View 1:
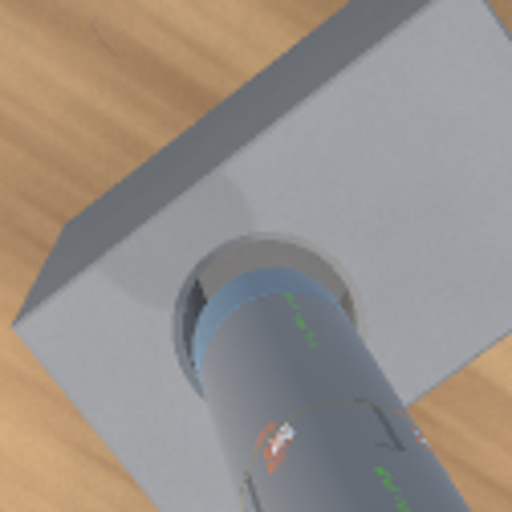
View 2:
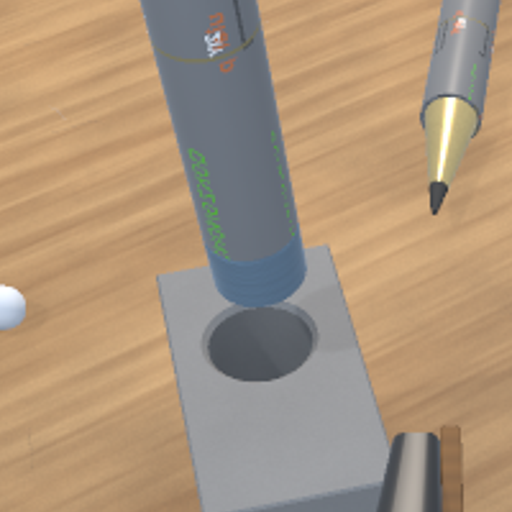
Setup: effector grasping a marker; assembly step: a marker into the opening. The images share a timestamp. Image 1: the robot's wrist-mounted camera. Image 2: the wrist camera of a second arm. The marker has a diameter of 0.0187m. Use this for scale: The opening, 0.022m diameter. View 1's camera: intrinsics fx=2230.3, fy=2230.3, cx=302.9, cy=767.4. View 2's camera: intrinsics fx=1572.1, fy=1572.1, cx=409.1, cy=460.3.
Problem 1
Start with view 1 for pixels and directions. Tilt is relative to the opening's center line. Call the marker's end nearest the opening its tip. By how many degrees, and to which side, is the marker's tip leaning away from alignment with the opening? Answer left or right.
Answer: 6.8 degrees, left

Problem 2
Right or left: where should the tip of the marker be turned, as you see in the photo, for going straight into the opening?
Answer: right

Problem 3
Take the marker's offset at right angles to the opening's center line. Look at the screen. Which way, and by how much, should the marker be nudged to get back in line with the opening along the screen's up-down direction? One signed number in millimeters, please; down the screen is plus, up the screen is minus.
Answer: +2.7 mm

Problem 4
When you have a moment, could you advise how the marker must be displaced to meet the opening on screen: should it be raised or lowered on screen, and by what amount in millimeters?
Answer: Lowered, 2.7 mm

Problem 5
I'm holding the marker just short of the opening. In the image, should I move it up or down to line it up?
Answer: down
